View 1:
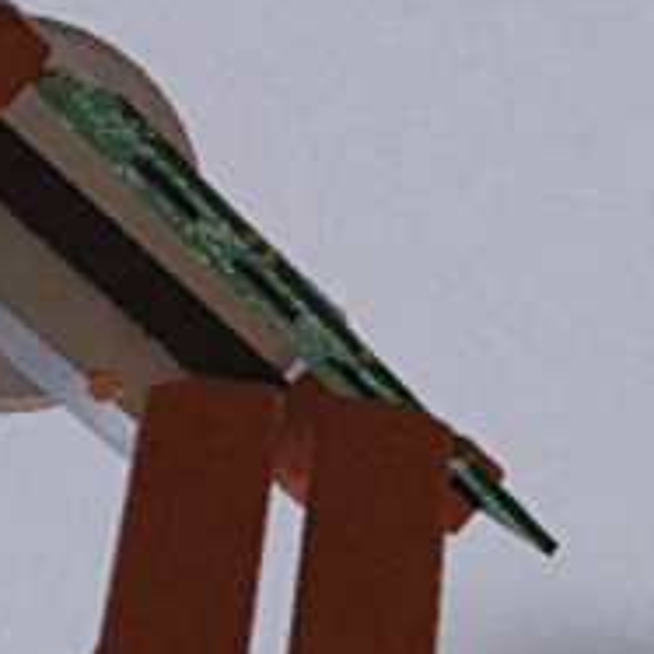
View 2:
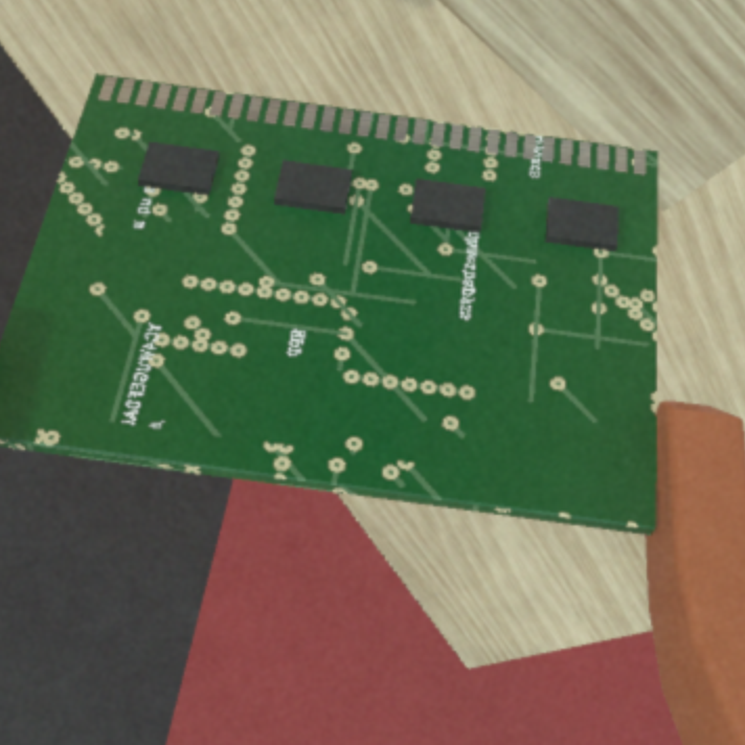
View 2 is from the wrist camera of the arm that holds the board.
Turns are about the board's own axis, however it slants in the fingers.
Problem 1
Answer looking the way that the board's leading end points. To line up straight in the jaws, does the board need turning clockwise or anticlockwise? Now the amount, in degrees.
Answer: 2° clockwise

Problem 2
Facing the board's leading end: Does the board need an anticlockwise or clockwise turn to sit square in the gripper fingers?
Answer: Anticlockwise

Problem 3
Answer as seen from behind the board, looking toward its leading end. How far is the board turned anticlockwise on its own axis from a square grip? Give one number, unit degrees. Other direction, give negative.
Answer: +2

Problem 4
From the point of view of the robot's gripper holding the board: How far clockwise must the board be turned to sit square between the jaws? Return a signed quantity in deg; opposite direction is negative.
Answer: +2
